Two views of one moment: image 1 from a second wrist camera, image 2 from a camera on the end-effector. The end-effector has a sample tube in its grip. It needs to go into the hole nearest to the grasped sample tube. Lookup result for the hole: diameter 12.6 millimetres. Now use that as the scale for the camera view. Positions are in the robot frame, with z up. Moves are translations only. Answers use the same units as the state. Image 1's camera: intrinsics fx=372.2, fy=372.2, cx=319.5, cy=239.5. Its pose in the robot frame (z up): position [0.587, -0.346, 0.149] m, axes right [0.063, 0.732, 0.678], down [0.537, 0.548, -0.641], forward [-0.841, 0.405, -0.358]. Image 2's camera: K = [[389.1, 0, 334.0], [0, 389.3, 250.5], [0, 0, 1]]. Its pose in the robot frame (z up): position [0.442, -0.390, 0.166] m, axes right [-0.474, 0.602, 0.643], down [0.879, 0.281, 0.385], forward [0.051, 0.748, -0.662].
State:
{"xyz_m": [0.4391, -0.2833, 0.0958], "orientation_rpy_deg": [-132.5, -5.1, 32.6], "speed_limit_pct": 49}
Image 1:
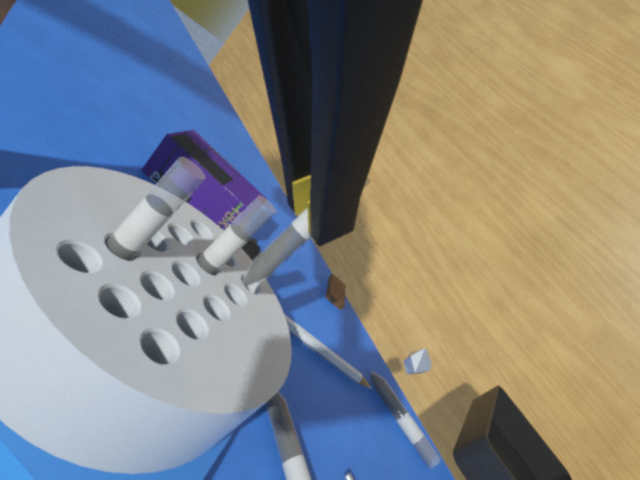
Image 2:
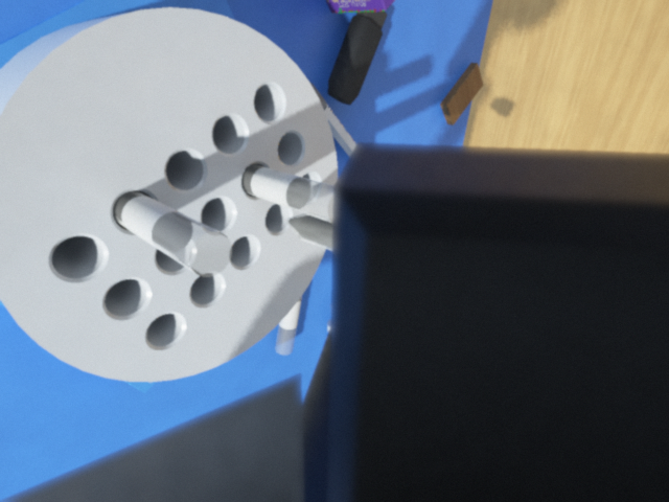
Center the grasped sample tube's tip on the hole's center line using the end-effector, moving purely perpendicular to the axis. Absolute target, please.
[0.4397, -0.2829, 0.0958]

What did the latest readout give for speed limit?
49%
